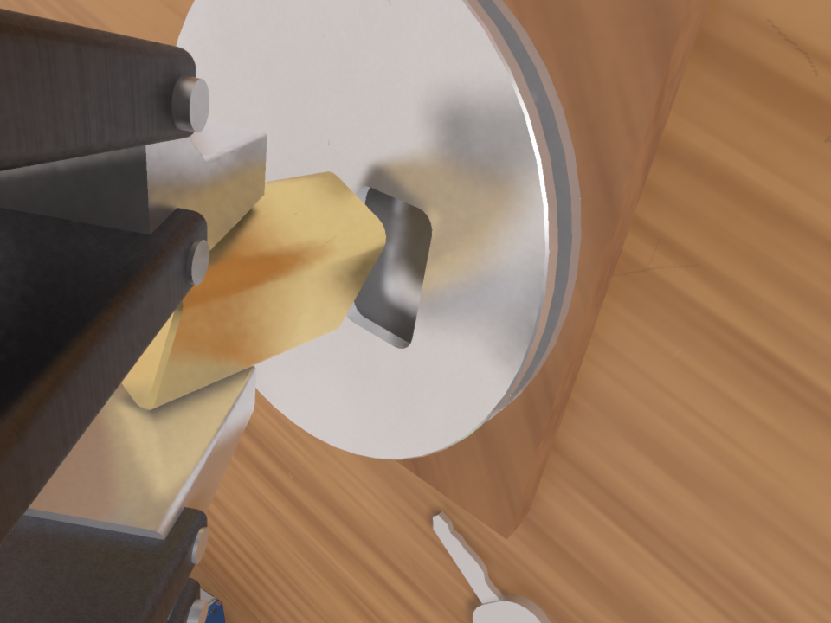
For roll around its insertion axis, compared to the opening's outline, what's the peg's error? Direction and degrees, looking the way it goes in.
Clockwise 21.6°
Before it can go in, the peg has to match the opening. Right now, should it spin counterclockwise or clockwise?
counterclockwise
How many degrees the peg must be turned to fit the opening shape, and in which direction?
21.6° counterclockwise
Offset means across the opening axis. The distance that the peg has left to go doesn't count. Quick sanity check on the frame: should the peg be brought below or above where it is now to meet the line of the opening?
Below
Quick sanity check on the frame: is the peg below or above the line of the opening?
Above
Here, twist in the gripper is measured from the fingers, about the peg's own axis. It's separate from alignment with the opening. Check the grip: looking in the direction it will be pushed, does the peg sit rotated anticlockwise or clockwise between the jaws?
It sits rotated clockwise between the jaws.
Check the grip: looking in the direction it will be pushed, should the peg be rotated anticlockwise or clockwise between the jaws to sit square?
It should be rotated anticlockwise between the jaws.
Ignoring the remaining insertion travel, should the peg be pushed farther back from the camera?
No.
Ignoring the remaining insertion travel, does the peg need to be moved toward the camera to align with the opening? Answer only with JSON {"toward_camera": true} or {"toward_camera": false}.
{"toward_camera": true}
